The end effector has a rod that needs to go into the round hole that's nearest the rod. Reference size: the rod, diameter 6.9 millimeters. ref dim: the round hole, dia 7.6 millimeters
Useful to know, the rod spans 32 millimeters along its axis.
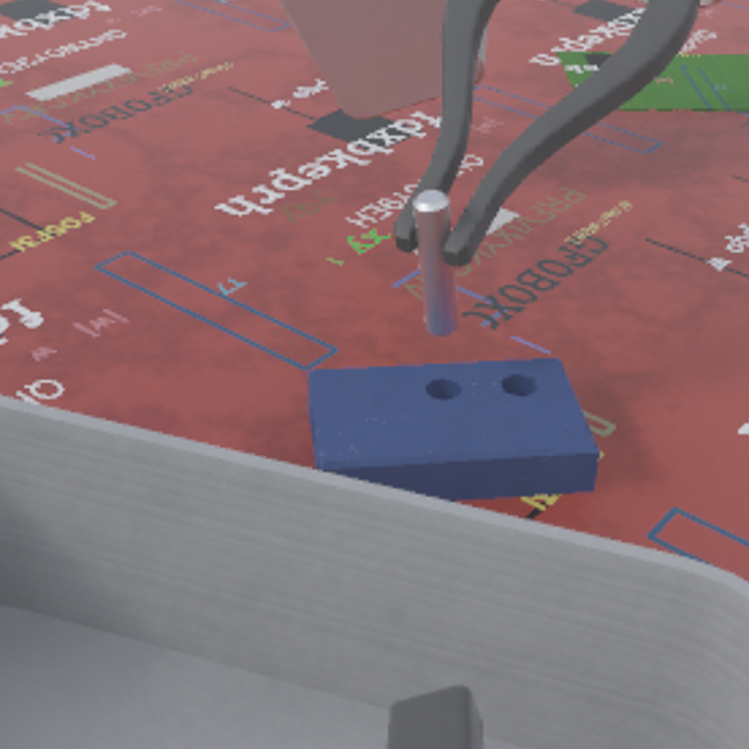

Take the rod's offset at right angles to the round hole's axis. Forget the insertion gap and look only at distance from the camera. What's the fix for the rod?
Move it toward the camera.
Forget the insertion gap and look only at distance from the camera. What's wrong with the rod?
Too far from the camera.
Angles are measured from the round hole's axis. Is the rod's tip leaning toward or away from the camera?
It's leaning away from the camera.
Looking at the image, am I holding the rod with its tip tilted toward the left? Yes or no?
No
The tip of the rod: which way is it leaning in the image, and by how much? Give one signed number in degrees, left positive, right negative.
-7°
